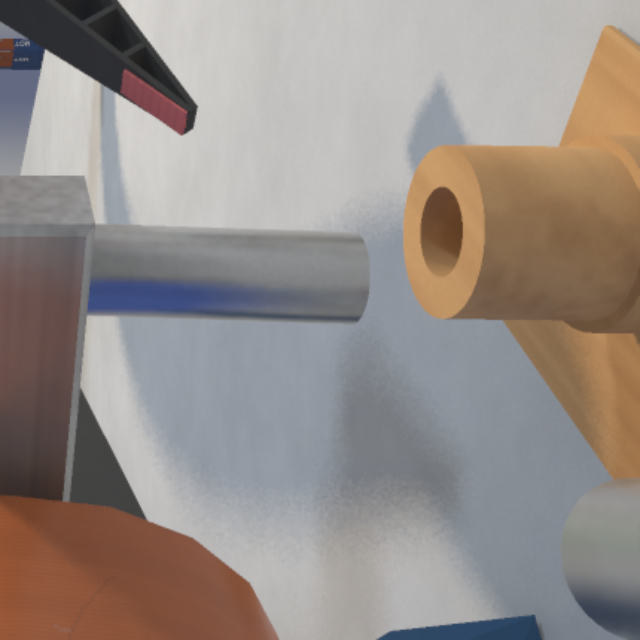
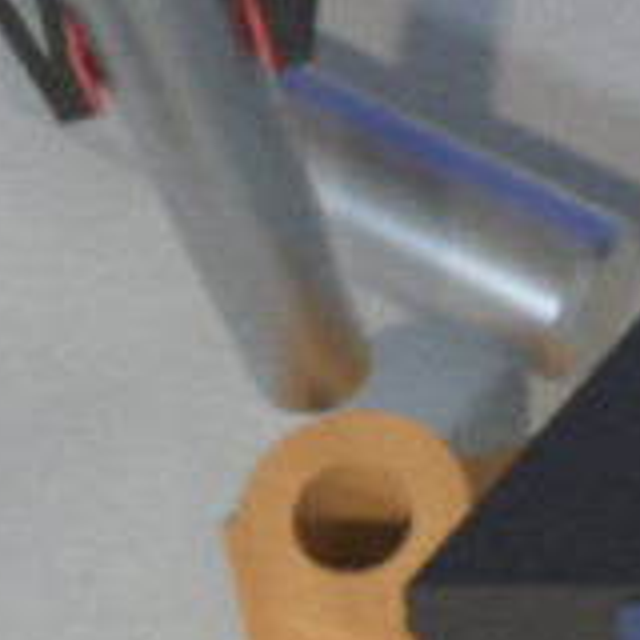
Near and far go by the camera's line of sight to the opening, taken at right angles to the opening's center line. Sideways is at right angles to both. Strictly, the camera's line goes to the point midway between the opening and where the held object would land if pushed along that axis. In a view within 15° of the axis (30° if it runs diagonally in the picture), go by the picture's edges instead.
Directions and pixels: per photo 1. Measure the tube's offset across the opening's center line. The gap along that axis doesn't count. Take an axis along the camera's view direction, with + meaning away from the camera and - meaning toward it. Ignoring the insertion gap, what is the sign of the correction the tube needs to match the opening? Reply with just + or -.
+
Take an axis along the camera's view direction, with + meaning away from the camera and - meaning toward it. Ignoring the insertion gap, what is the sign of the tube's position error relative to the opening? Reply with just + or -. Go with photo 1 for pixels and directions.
-
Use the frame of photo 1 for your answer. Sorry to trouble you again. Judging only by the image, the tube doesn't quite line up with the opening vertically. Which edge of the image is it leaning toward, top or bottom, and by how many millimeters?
Bottom, 7 mm
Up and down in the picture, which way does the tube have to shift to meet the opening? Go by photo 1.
Up
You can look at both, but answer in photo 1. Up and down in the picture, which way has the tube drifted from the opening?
Down
